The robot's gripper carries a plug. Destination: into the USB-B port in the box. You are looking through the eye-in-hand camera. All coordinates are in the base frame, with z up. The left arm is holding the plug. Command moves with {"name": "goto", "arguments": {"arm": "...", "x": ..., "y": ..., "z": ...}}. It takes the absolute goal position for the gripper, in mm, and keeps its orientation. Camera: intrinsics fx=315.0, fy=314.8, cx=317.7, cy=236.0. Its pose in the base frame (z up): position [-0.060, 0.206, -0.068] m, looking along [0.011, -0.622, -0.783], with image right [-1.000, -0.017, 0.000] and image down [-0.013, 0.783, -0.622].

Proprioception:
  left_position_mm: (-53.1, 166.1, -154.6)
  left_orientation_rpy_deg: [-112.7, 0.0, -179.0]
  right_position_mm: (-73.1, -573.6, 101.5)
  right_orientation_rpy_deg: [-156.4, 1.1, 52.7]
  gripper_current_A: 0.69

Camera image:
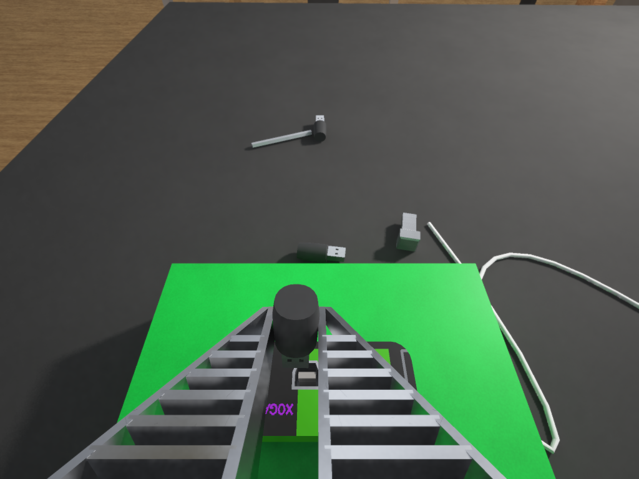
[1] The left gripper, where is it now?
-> (-53.1, 166.1, -154.6)
